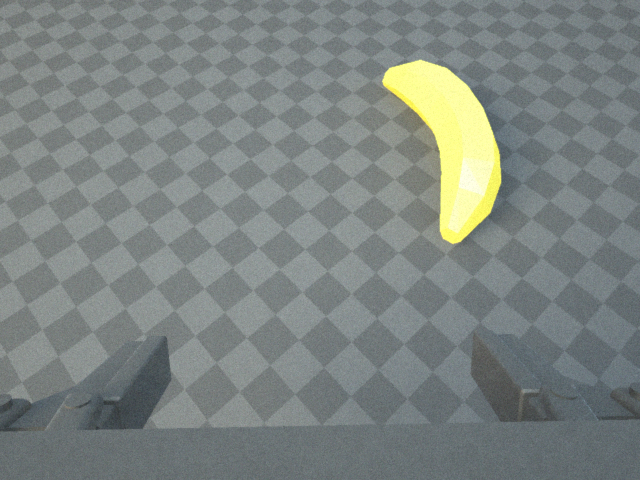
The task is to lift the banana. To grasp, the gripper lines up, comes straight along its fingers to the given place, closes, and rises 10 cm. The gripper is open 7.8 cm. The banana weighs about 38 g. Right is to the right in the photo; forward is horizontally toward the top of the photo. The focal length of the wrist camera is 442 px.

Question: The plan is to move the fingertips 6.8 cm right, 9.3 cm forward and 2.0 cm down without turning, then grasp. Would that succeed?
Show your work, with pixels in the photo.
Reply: Open fingertips: (392, 145) and (584, 142)
Their height above the table: 3.1 cm
Way in: clear.
Between the pads: nothing. They close 0.7 cm short of it.
Answer: No
